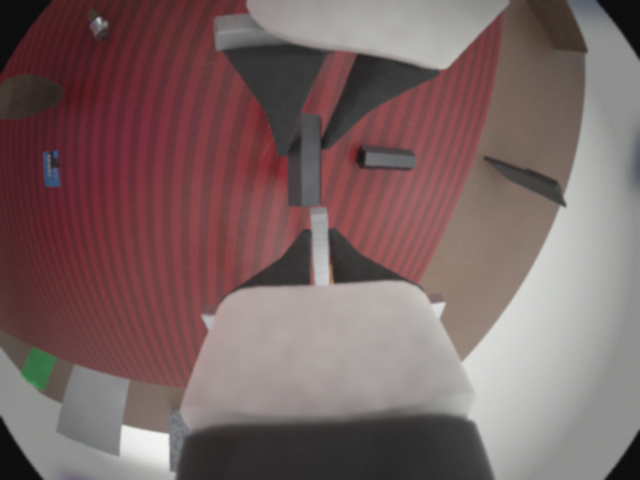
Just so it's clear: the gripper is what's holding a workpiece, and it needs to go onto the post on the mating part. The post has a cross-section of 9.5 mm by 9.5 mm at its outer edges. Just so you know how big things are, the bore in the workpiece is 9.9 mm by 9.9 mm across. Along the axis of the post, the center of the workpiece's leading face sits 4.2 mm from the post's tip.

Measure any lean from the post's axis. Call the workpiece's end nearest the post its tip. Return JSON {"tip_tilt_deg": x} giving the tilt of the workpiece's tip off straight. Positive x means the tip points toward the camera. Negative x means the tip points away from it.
{"tip_tilt_deg": 16}
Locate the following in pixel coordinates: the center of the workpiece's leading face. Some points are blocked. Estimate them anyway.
(305, 205)
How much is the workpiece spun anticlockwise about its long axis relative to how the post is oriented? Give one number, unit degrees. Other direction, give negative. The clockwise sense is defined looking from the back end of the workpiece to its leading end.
+20
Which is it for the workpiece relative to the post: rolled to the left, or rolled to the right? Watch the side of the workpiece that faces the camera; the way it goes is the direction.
Right
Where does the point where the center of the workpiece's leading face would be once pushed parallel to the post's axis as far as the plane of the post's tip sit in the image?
(305, 212)
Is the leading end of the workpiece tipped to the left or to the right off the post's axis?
Left
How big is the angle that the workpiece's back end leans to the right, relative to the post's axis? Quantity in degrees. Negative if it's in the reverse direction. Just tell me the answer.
+3
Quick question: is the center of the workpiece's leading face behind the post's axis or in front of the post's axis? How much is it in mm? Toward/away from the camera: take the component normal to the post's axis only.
0.6 mm in front
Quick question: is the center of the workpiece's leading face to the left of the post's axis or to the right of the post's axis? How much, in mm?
7.3 mm left
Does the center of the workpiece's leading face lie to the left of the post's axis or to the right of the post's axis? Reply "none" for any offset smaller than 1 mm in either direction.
Left
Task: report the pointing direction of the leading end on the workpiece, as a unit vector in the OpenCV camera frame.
[0.00, 0.96, 0.28]
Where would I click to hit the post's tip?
(318, 210)
